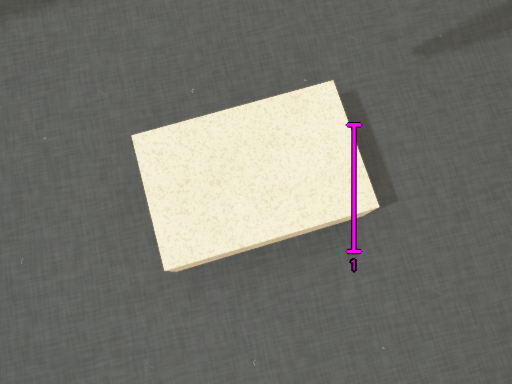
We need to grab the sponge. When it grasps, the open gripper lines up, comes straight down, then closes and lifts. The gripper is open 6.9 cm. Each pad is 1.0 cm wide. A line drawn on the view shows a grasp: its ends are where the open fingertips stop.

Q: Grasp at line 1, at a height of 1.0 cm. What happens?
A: It slips out as the fingers close.

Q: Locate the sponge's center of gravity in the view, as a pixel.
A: (253, 177)
